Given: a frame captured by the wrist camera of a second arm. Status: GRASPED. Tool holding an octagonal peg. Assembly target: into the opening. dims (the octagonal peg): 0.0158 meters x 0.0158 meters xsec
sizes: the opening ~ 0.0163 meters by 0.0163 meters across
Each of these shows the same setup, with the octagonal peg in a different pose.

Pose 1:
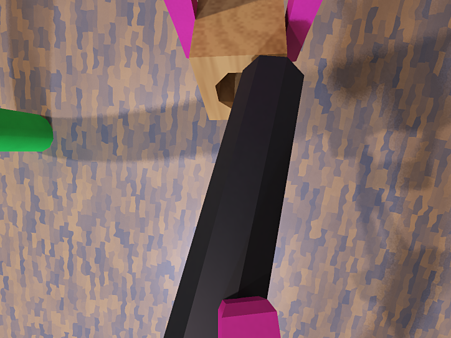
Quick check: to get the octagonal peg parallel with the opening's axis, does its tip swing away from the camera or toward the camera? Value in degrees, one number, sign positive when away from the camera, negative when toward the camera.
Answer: 0

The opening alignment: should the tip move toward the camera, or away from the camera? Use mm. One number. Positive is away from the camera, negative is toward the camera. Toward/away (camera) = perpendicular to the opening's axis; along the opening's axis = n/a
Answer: 12

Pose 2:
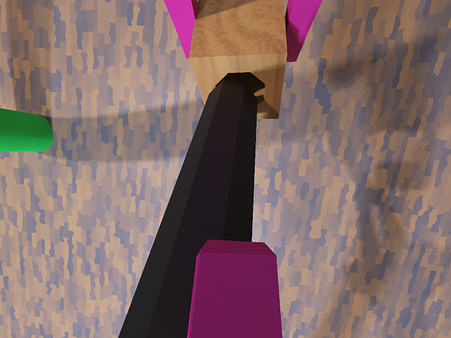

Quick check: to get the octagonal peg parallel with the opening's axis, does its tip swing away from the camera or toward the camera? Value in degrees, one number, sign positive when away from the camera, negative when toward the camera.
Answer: -21

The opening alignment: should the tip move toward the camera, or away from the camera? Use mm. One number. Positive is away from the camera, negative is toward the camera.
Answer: -1

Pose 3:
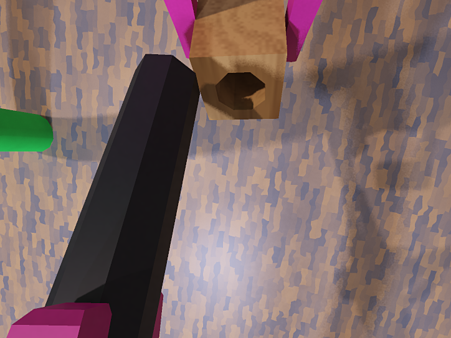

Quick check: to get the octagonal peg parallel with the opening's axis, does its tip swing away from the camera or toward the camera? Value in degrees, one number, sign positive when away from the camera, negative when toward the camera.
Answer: -2

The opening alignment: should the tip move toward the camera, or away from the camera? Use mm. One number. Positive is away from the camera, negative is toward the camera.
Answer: 7
